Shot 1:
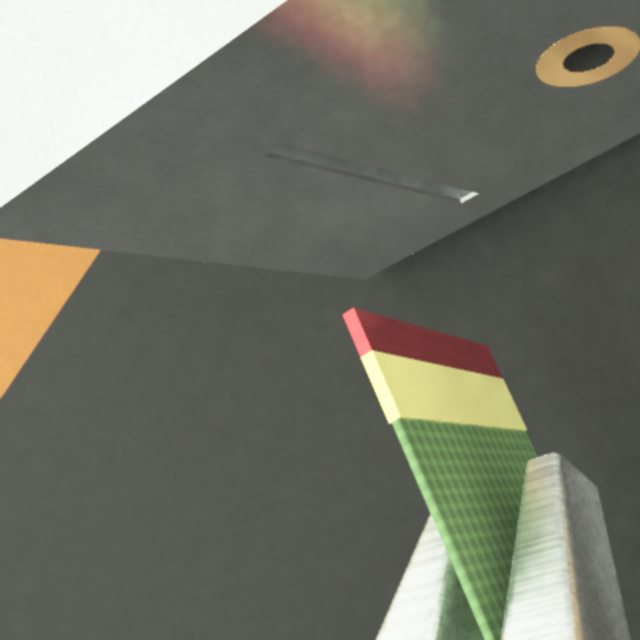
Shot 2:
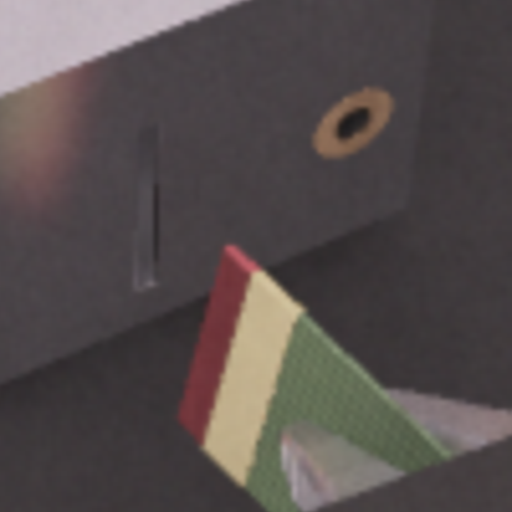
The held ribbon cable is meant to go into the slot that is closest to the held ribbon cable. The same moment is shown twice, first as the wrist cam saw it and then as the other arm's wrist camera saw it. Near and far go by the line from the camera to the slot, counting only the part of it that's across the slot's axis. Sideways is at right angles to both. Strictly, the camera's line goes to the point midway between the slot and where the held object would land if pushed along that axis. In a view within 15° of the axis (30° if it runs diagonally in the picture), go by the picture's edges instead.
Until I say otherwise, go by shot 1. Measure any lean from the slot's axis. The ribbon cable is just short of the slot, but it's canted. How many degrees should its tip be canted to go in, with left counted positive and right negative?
-8°
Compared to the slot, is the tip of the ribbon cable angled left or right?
Left.
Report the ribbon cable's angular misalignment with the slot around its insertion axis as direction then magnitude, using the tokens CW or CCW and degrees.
CW 12
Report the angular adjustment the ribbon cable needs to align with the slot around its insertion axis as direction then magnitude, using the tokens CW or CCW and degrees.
CCW 12
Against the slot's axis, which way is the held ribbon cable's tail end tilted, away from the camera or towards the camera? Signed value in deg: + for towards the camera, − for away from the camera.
6
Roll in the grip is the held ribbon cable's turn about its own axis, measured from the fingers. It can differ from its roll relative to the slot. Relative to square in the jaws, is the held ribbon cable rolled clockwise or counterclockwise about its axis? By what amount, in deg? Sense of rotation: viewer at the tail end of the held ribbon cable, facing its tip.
8 degrees clockwise
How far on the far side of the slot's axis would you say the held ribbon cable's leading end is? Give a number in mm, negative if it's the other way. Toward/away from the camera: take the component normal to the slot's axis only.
3
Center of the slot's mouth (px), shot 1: (384, 177)
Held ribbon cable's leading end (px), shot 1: (424, 331)
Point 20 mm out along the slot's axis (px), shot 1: (440, 381)
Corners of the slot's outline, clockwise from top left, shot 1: (269, 155), (284, 146), (474, 194), (461, 201)
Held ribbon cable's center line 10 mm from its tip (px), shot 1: (466, 427)
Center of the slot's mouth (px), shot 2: (147, 209)
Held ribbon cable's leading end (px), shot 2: (204, 334)
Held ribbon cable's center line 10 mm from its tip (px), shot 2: (272, 401)
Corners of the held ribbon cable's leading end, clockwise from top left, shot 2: (223, 248), (232, 244), (185, 415), (177, 420)
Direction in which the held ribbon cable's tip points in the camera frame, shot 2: [-0.64, -0.61, 0.46]
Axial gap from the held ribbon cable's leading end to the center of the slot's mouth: 15 mm
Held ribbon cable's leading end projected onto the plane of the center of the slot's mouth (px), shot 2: (130, 230)
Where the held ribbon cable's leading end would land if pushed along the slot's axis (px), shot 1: (384, 189)
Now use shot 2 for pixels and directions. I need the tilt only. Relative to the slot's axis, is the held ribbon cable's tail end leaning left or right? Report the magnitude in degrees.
9 degrees right
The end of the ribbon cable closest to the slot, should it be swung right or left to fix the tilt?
It should be swung right.
